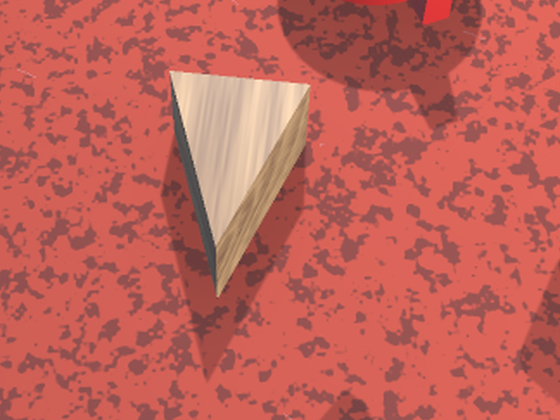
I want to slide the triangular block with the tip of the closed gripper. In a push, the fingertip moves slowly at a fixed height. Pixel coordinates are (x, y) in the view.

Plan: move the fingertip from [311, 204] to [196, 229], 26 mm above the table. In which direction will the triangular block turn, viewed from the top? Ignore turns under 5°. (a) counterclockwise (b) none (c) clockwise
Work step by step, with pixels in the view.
In the view, it goes mostly left.
The center of mass is at [232, 161]. Projected to the push's height, it's at [232, 156].
The push's line passes below the center of mass.
Pushing left, below the center of mass, turns it clockwise.
Answer: c
